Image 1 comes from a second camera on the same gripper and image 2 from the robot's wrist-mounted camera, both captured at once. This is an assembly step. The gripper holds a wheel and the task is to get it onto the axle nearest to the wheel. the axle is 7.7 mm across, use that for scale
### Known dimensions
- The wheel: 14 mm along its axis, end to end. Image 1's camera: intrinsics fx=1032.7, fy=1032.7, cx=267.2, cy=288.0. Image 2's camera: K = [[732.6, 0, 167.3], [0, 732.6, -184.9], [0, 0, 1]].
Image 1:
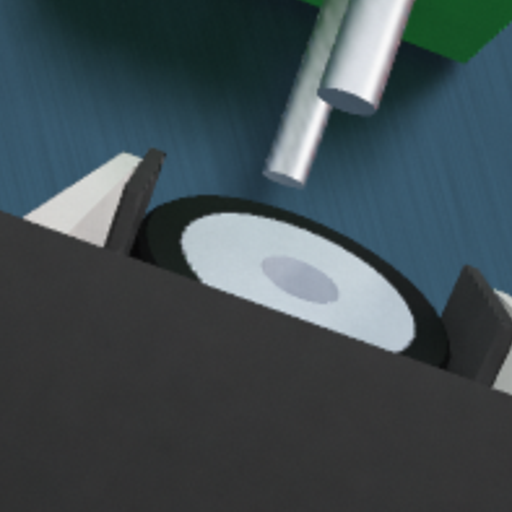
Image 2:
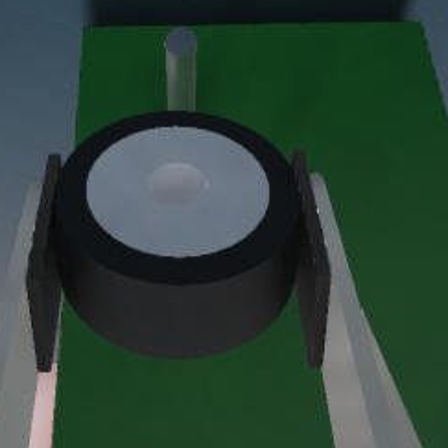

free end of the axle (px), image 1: [346, 101]
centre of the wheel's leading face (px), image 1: [300, 279]
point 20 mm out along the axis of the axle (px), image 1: [293, 254]
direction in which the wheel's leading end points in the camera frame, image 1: [0.37, -0.82, -0.44]
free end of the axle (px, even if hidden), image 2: [187, 290]
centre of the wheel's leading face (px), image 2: [176, 252]
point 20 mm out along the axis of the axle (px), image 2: [188, 262]
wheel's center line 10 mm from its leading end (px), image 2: [177, 202]
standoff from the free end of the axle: 22.4 mm
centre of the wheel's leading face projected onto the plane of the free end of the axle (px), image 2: [177, 284]
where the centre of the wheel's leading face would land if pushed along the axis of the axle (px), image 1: [359, 109]
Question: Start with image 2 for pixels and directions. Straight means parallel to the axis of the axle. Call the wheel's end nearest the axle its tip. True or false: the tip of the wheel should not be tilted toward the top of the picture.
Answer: False
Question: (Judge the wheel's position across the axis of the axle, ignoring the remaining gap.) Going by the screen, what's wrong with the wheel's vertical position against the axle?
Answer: It's high
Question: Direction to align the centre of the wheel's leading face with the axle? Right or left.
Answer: right
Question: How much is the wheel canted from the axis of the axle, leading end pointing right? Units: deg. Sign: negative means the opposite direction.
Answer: -1
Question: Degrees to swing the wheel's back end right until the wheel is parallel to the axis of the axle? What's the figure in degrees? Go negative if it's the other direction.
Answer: -1
